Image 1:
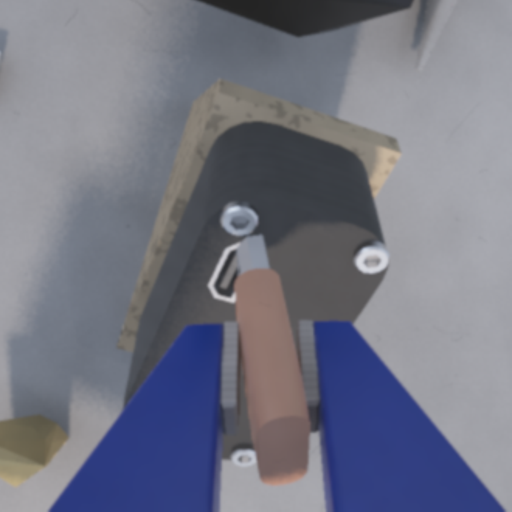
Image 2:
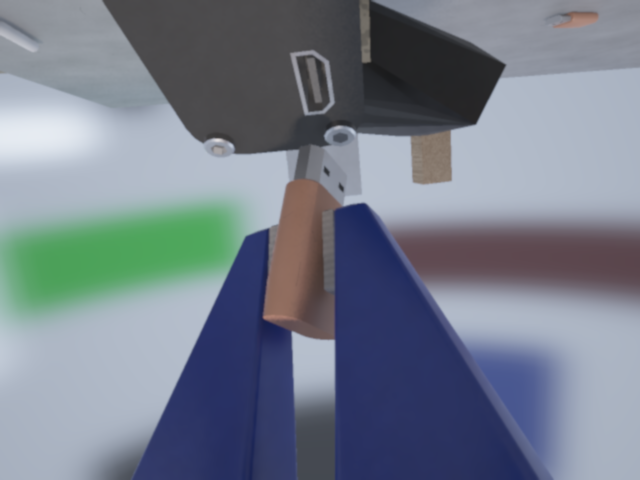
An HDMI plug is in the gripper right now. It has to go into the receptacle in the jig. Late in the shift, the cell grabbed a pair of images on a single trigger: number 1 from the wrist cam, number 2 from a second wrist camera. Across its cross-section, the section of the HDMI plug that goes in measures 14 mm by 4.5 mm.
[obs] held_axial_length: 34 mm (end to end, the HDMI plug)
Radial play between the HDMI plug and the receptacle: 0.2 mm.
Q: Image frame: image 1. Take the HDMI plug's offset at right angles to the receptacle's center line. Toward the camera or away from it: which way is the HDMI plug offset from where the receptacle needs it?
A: Toward

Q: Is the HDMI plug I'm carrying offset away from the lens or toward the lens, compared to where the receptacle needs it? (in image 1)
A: It's offset toward the lens.

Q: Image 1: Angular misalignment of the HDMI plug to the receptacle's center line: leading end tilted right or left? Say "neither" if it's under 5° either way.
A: left

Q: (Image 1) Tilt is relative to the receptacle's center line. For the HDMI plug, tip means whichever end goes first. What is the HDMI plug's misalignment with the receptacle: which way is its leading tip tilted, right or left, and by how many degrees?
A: Left, 8 degrees

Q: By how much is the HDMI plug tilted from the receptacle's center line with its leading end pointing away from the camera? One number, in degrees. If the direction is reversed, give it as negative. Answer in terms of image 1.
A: -4

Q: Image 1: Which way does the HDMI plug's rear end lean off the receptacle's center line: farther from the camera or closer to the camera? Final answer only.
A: farther

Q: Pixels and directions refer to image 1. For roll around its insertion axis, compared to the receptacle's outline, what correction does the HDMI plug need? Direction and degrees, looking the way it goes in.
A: Clockwise 23°

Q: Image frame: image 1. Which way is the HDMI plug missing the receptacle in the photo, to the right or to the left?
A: It's missing it to the right.

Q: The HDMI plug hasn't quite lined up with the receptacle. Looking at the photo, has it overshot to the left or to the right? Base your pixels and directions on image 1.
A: It has overshot to the right.

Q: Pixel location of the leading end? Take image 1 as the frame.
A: [250, 264]

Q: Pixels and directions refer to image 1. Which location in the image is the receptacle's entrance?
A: [232, 271]

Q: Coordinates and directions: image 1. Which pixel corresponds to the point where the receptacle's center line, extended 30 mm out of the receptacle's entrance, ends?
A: [226, 406]

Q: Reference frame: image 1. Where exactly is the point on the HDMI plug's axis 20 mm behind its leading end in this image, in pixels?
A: [267, 362]

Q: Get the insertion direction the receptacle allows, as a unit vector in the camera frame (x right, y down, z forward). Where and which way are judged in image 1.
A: [-0.02, -0.54, 0.84]

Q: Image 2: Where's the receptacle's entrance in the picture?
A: [314, 85]

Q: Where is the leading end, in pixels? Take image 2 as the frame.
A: [327, 163]

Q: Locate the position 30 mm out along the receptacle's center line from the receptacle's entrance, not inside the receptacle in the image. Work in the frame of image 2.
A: [318, 228]

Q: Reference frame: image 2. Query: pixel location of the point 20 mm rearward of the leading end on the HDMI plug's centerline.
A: [313, 253]

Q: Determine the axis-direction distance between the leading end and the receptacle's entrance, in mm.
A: 9.8

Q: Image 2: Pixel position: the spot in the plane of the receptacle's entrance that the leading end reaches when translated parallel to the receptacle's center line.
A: [325, 125]

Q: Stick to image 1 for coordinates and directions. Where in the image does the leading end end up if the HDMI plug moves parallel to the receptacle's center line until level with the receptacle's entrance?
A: [250, 227]

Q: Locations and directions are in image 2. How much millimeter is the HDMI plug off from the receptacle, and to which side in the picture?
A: 1.9 mm to the right

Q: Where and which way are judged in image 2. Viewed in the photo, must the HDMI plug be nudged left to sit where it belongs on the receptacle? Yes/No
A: Yes

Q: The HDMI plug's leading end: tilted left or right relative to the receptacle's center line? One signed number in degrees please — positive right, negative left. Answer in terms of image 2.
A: 9

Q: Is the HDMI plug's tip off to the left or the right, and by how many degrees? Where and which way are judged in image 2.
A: The right, 9°
